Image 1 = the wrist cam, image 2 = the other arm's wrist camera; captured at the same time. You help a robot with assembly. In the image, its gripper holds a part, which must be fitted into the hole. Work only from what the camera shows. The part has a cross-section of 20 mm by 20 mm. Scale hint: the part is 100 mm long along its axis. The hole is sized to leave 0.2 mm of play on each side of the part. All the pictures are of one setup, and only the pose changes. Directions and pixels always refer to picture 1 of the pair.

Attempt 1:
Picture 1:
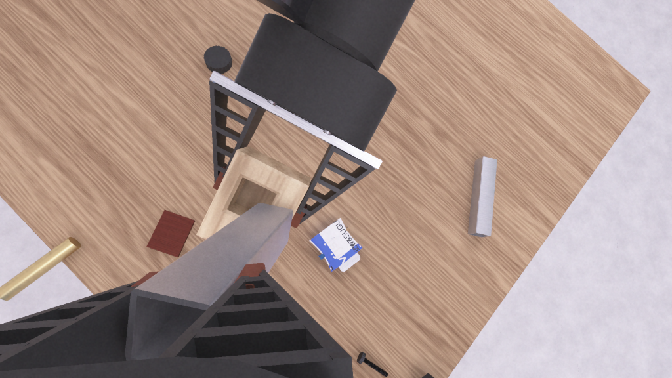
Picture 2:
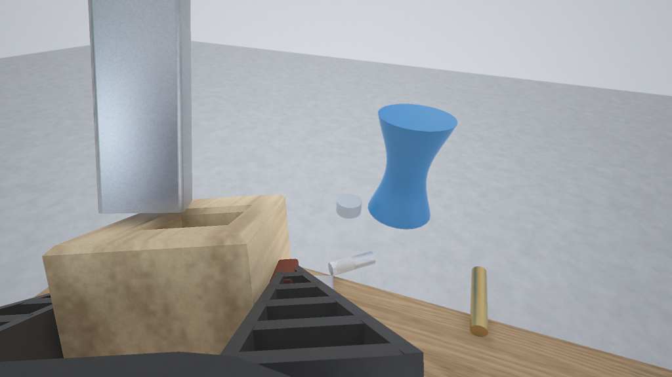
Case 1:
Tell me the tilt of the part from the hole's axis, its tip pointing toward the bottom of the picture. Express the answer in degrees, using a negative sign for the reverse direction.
+1.8

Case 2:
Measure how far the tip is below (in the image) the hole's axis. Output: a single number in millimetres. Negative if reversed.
+11

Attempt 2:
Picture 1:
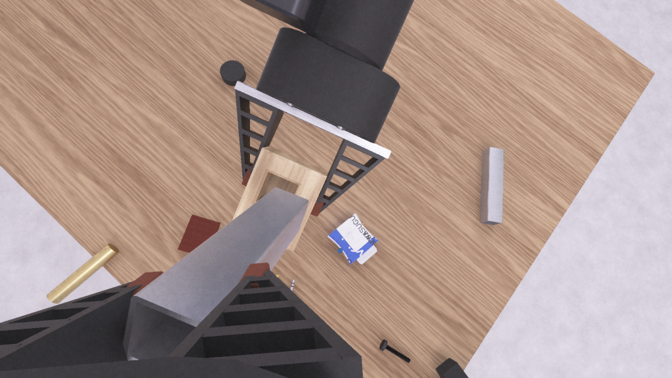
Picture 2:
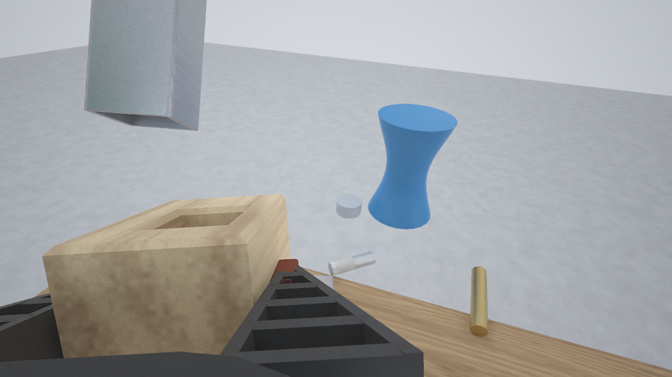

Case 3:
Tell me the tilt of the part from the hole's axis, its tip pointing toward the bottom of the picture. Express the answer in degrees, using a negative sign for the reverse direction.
-5.4

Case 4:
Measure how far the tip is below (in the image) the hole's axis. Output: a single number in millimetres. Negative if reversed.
+4

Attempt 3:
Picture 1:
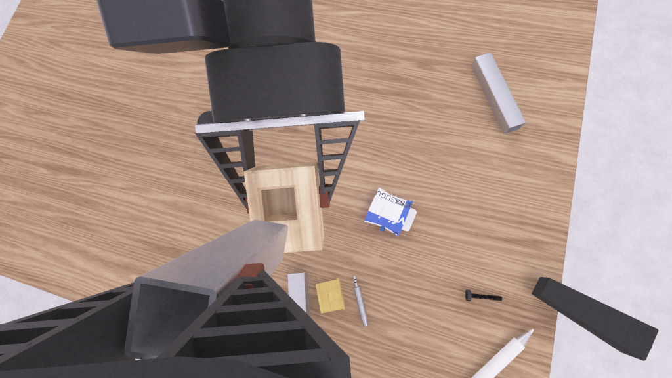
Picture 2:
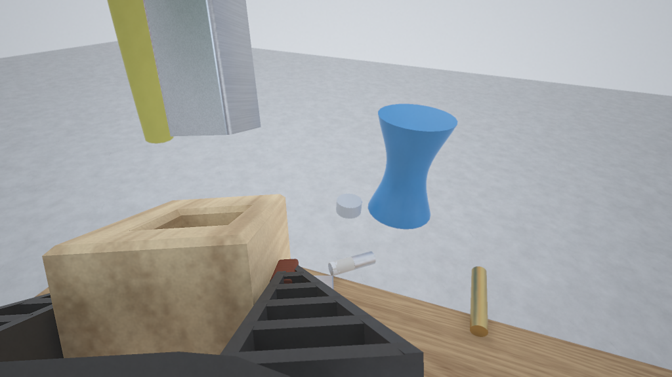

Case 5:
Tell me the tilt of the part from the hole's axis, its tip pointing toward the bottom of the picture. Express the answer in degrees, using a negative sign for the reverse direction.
+7.8

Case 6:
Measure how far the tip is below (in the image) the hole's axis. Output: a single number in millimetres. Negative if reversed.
+14

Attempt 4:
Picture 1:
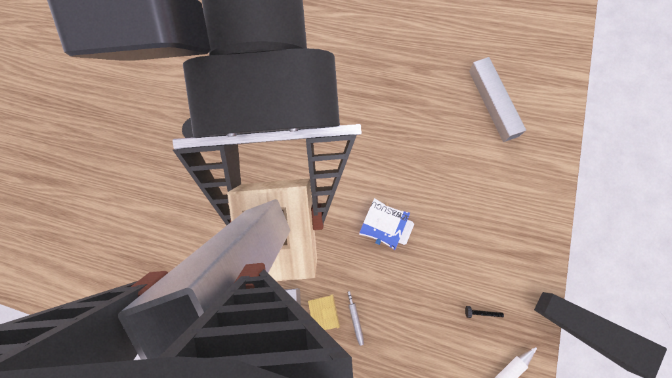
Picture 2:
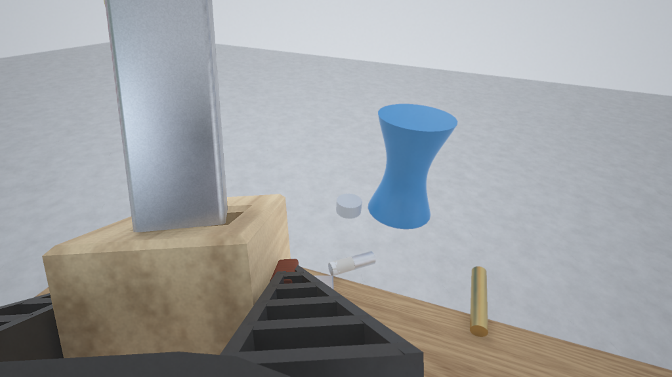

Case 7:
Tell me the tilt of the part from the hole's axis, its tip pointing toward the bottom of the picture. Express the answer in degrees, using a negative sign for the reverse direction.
-0.1

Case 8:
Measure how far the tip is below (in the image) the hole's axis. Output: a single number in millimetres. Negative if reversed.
-5

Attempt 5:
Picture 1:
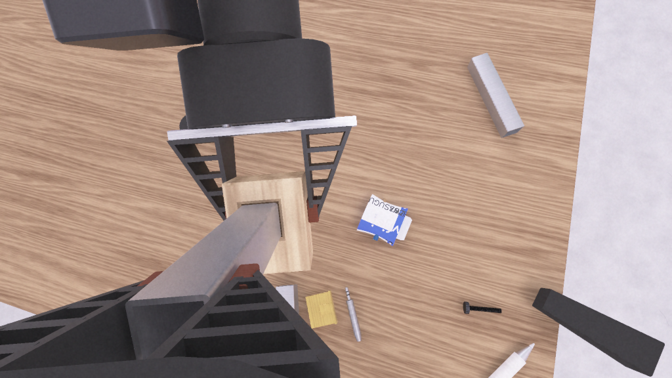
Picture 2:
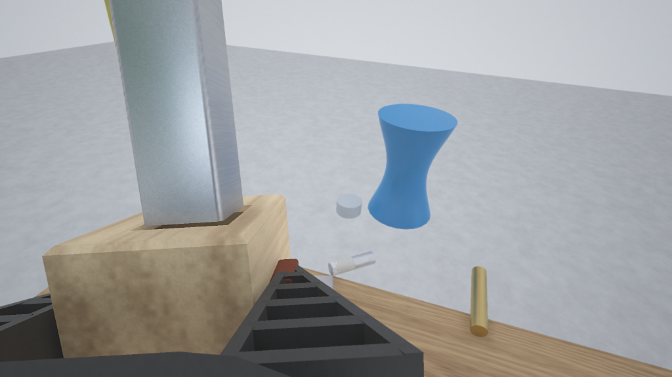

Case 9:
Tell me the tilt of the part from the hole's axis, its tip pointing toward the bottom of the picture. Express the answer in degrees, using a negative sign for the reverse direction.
0.0

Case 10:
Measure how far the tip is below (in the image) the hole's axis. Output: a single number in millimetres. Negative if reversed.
0

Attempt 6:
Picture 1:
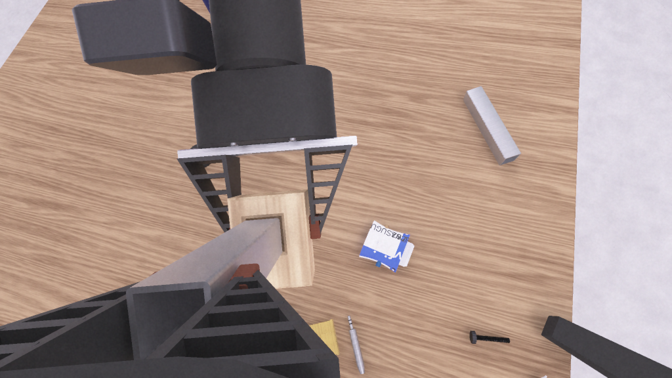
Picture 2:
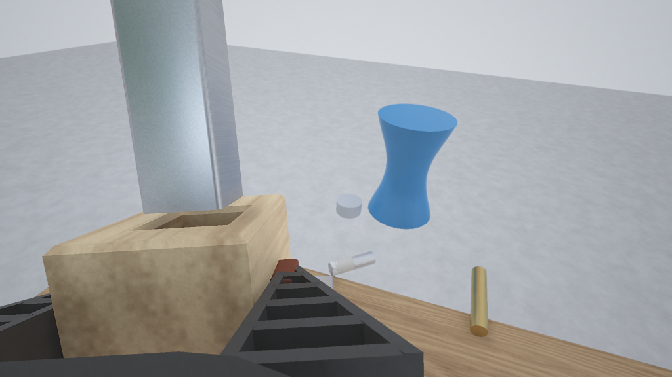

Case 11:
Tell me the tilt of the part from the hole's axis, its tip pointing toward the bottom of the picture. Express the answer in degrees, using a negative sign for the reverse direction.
-0.1

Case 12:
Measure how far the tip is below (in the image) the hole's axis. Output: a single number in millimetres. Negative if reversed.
0
